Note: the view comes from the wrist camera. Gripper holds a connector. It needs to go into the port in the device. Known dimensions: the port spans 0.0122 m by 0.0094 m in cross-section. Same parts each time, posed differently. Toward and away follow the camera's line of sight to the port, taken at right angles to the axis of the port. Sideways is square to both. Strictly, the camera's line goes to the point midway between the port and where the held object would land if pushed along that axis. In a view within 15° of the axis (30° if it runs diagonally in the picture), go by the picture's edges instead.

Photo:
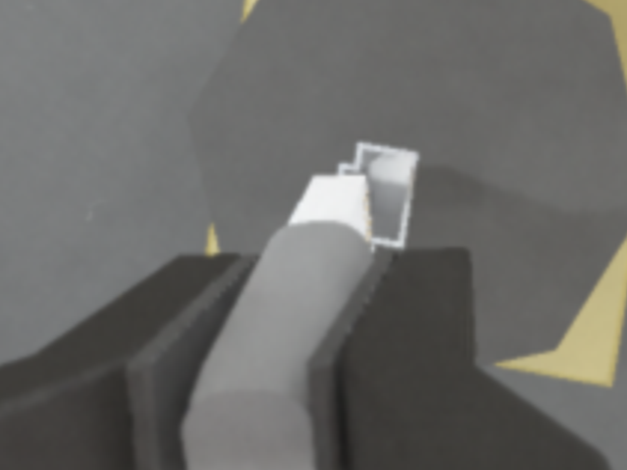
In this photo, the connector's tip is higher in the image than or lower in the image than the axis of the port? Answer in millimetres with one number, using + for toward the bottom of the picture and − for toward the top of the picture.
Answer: 0.7
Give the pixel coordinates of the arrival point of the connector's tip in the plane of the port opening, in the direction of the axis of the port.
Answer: (364, 200)

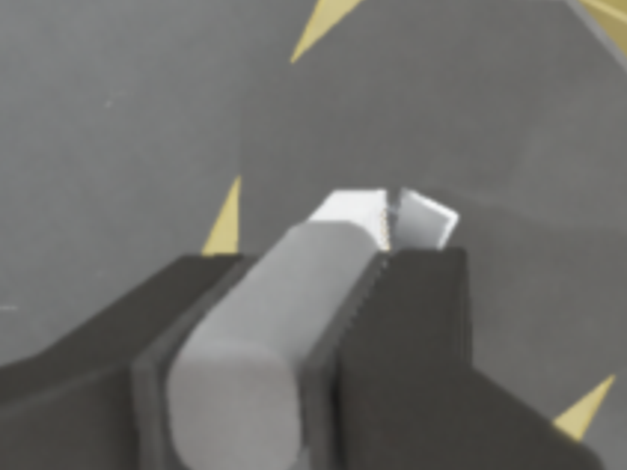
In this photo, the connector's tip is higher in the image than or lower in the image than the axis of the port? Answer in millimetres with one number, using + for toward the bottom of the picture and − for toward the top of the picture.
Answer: -4.3
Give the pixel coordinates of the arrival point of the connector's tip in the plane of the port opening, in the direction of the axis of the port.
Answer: (379, 212)

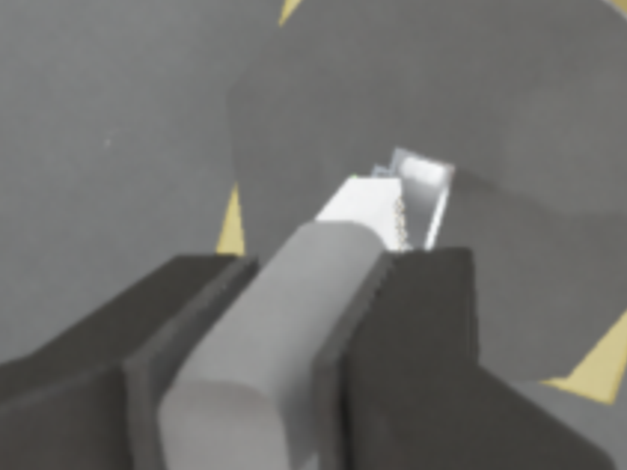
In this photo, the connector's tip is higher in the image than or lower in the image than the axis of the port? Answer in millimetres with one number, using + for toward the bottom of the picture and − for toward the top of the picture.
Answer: -0.5
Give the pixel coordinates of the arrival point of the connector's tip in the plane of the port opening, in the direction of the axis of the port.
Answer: (394, 198)

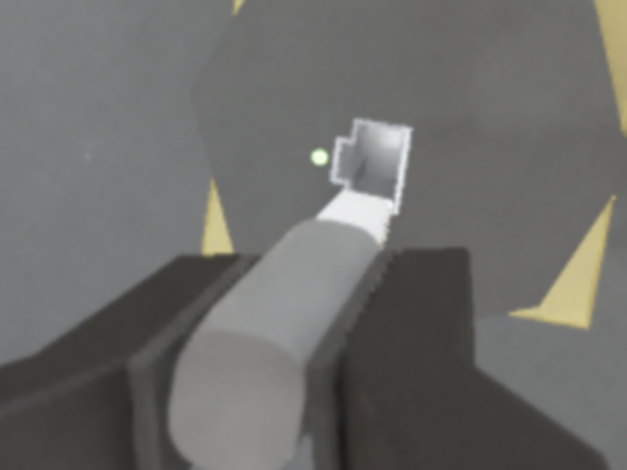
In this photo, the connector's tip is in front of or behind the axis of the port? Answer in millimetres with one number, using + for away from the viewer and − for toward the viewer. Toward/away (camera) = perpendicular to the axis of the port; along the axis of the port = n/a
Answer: 2.5
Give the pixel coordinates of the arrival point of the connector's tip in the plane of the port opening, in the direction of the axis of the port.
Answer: (385, 190)

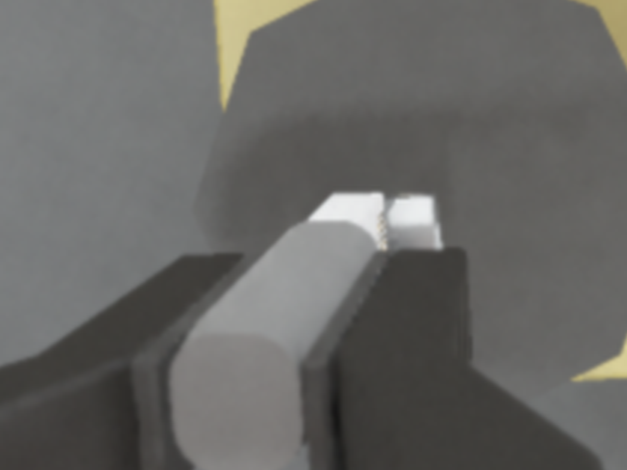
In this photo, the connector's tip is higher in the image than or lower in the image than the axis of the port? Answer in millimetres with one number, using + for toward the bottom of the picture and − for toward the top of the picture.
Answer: -2.3
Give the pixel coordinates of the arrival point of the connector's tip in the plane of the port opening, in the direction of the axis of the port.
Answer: (368, 226)

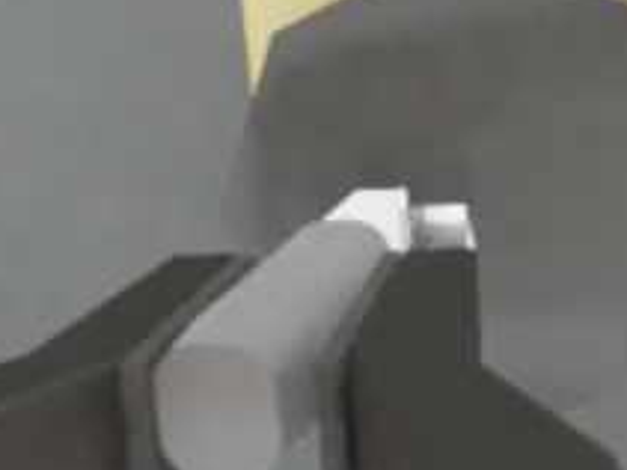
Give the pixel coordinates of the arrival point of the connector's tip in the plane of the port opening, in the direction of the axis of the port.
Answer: (389, 228)

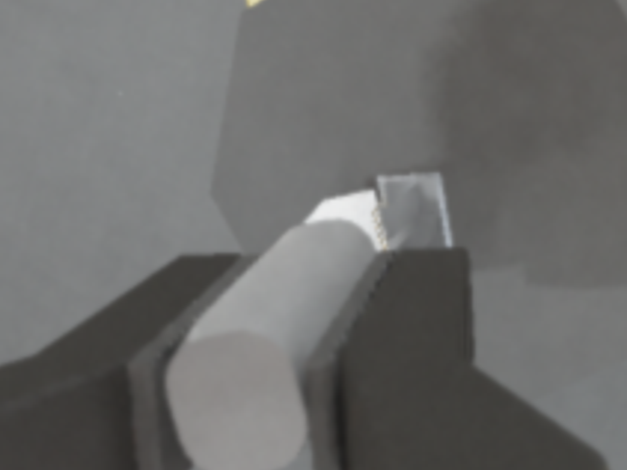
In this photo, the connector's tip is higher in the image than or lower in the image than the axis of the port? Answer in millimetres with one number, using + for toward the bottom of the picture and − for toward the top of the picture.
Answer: 2.0
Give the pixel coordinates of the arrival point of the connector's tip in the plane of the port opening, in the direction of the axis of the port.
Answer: (363, 235)

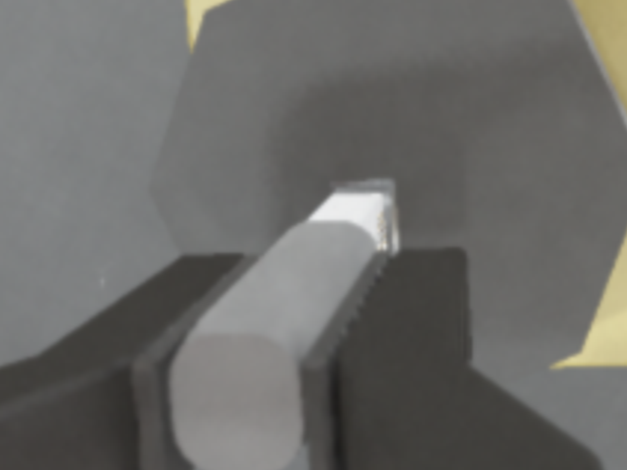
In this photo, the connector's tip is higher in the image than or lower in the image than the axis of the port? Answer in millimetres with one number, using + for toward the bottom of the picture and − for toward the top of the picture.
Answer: 0.0
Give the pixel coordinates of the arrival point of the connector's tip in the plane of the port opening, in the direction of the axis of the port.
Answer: (365, 231)
